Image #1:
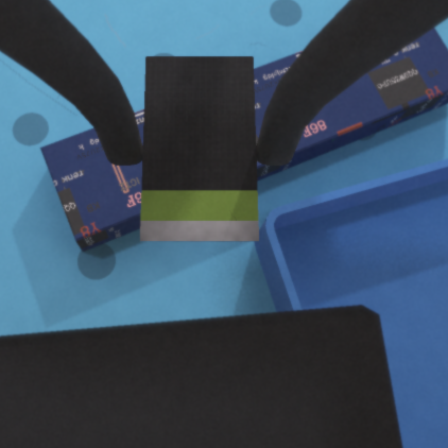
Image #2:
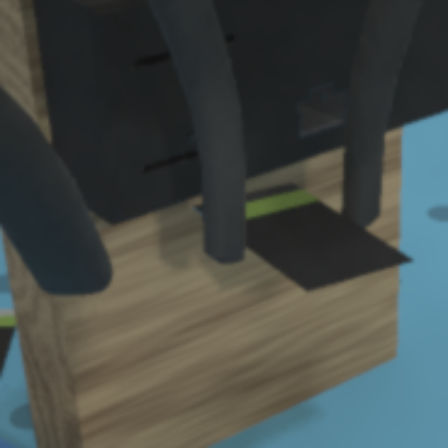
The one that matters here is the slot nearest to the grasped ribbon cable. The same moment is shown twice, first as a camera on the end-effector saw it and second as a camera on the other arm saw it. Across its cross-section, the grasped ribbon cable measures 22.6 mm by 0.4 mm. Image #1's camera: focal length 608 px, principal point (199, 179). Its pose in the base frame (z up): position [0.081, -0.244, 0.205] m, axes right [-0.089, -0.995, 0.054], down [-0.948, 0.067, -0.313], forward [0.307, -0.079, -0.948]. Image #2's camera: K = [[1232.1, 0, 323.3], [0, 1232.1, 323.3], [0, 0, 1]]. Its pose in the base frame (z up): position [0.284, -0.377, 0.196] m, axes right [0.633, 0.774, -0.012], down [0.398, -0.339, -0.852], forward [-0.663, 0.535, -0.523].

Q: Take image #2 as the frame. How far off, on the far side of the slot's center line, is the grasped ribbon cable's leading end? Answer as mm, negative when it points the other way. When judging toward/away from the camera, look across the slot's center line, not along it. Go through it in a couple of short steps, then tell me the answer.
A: Image #2: tip at (243, 194), slot at (192, 154)
Image #1: tip at (199, 241), slot at (208, 334)
Let g be the gap along the axis, d the offset away from image #2's camera, and s the offset downward in image #2
s ≈ 2.1 mm
In image #2 it looks 12.2 mm out along the axis: 0.63 g + 0.77 d = 12.2
In image #1 it looks 17.2 mm out along the axis: 1.0 g - 0.04 d - 0.05 s = 17.2
Solving: g = 17.4 mm, d = 1.6 mm
Answer: 1.6
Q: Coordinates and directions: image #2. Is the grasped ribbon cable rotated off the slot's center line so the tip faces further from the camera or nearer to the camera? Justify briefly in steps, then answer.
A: Tip at (243, 194)
30 mm back along its center line: (330, 254)
If it were straight, that would be at (342, 250)
The difference has a component of 8.0 px nearer to the camera
At about 3.81 px/mm, that's 8.0 / 3.81 = 2.1 mm
Its tail end leans asin(2.1 / 30) = 4° that way, so its tip points further from the camera
Answer: Further
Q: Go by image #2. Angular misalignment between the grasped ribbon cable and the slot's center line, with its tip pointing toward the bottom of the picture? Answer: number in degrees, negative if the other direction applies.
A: -3
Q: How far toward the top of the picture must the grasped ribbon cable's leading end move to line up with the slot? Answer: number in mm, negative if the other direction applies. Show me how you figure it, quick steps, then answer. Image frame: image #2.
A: Tip at (243, 194), slot at (192, 154)
Gap along the axis ≈ 17.4 mm
Pushed straight in, it lands at (193, 166)
Its miss has a component of 10.2 px toward the bottom of the picture
Scale that way ≈ 4.92 px/mm
Offset = 10.2 / 4.92 = 2.1 mm
Answer: 2.1
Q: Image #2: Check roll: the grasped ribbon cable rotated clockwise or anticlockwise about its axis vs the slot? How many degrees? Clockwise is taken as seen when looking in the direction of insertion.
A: Clockwise, 3 degrees
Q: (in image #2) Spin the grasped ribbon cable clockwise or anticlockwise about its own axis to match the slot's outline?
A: Anticlockwise
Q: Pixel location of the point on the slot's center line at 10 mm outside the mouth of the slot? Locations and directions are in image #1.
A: (203, 278)
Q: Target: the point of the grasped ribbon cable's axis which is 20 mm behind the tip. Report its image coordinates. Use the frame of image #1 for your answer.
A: (199, 143)
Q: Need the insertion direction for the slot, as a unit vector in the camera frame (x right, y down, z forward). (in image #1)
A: [0.09, 0.95, -0.31]
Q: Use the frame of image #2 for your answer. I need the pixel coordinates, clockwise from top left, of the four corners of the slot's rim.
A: (142, 167), (239, 136), (239, 142), (143, 173)
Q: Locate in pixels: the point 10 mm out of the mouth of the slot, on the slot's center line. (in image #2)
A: (221, 170)
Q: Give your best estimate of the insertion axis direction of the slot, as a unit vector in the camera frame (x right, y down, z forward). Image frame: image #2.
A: [-0.63, -0.40, 0.66]
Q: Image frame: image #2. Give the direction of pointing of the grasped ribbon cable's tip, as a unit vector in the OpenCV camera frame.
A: [-0.56, -0.43, 0.71]
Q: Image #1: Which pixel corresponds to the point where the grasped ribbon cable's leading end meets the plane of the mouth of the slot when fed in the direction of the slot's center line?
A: (208, 335)
